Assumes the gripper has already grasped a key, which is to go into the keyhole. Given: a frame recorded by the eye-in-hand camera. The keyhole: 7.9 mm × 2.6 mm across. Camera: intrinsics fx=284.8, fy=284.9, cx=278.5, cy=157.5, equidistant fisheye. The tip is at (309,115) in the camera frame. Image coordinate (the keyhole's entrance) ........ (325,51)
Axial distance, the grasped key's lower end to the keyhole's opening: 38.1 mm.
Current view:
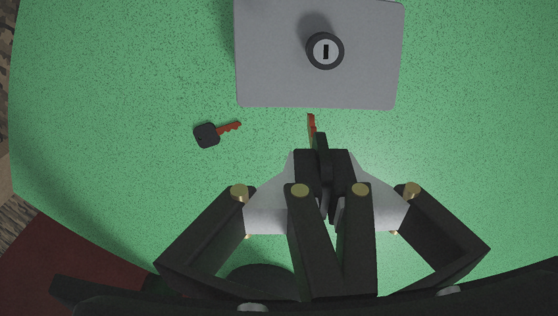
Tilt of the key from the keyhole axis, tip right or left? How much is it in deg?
left, 1°
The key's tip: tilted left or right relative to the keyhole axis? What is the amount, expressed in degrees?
left, 1°
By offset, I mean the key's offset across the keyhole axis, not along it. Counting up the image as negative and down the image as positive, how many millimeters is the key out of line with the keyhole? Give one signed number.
+22.4 mm
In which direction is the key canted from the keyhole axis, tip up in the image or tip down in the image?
up
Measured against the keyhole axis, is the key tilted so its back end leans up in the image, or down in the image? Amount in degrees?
down, 12°
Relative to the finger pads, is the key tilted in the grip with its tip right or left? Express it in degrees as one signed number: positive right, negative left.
0
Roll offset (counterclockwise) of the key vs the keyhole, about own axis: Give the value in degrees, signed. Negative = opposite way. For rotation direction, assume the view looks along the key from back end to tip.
0
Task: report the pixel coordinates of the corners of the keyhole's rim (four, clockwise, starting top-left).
(323,44), (328,44), (328,59), (323,59)
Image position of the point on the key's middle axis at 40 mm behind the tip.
(320,183)
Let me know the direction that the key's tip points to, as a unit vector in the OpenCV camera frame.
[0.00, -0.64, 0.77]
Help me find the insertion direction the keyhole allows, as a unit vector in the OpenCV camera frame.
[0.02, -0.47, 0.88]
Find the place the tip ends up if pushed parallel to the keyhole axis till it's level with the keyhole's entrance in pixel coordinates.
(304,91)
